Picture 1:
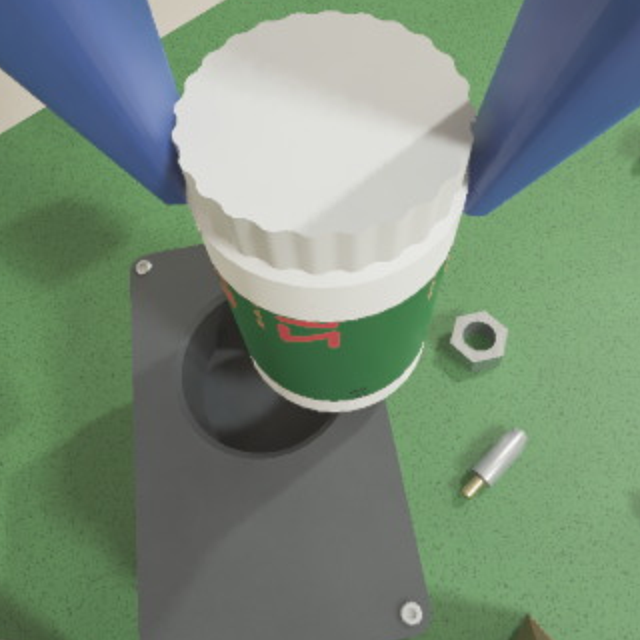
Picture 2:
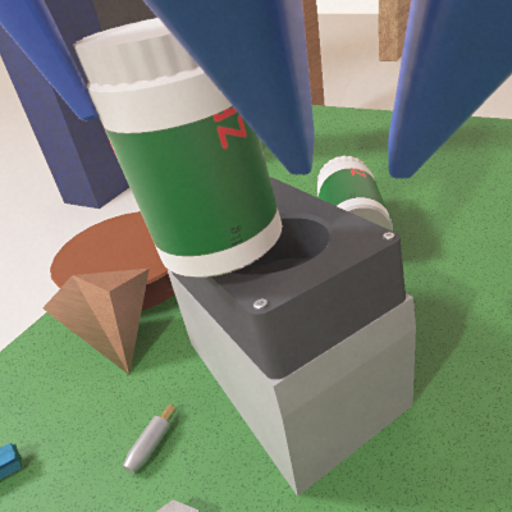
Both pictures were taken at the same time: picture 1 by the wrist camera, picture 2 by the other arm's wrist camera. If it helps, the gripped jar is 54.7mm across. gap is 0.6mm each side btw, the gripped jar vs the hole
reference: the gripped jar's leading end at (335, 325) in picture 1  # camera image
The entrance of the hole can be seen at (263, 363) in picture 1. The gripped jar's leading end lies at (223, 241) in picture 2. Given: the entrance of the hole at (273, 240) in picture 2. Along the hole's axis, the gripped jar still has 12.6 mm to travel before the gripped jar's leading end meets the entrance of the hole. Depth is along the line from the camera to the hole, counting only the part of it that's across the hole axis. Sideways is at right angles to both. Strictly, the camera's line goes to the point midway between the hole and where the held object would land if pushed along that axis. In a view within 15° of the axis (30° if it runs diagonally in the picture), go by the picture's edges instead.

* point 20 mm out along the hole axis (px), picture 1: (250, 344)
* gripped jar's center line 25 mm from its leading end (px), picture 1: (332, 289)
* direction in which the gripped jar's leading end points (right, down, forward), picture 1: [0.05, 0.50, 0.87]
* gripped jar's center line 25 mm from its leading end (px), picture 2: (207, 193)
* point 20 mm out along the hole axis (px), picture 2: (265, 204)
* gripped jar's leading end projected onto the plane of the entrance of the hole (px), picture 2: (230, 264)
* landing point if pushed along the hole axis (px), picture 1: (337, 338)
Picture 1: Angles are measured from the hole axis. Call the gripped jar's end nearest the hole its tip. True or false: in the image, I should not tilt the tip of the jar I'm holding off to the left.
True
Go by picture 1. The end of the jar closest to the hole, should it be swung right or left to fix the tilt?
It should be swung right.
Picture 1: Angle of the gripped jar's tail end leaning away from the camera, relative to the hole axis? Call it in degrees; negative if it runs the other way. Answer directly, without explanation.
2
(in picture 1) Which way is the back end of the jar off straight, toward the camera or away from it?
Away from the camera, by 2°.
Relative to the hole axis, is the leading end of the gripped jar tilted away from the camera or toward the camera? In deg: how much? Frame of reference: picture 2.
away, 4°
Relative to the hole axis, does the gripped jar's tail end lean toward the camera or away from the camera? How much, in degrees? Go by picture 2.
toward, 4°
